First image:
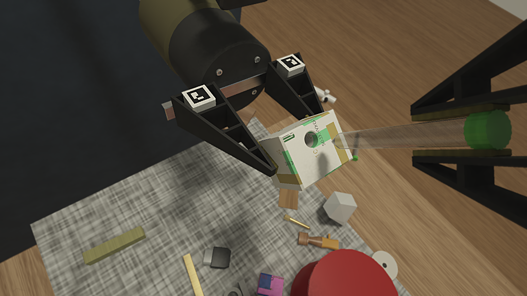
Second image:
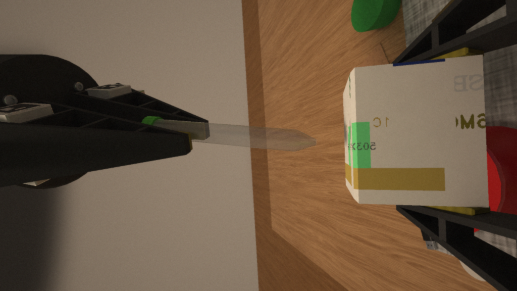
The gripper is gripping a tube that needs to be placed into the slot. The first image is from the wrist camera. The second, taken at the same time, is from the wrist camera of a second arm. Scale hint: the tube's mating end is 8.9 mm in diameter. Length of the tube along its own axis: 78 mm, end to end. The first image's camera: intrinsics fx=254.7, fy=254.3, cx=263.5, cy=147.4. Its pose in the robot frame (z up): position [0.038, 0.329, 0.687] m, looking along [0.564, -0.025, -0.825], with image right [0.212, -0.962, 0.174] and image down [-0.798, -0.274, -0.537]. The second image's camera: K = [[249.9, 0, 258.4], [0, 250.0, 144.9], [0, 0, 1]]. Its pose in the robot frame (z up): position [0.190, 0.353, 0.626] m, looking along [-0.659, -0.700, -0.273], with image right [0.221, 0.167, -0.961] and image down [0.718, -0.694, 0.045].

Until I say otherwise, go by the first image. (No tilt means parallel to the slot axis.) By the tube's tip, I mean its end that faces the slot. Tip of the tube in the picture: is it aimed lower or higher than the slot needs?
higher
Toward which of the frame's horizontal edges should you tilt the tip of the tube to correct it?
Toward the bottom edge
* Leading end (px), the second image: (316, 142)
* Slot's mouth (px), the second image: (349, 129)
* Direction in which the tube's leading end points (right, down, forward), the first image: [-0.32, 0.02, 0.95]
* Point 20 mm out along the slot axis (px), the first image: (334, 135)
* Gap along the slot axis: 11.9 mm
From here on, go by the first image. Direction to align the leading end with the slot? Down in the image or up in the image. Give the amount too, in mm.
Up, 3.1 mm
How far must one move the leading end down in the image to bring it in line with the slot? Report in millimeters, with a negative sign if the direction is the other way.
-3.1
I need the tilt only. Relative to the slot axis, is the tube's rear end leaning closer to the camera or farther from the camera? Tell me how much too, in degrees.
Closer, 6°
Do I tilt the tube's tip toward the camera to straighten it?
Yes.
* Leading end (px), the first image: (333, 141)
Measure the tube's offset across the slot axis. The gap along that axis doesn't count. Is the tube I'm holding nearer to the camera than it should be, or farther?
It's farther than it should be.
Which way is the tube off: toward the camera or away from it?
Away from the camera, 5.4 mm.
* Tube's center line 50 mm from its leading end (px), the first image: (410, 135)
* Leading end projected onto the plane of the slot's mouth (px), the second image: (348, 141)
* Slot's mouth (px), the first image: (311, 139)
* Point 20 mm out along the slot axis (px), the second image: (294, 131)
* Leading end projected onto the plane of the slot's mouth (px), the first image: (320, 143)
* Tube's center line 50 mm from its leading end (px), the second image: (201, 132)
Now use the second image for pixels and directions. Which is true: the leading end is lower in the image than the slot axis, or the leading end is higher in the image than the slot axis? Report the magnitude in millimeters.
Lower, 4.5 mm
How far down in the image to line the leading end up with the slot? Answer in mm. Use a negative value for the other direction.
-4.5
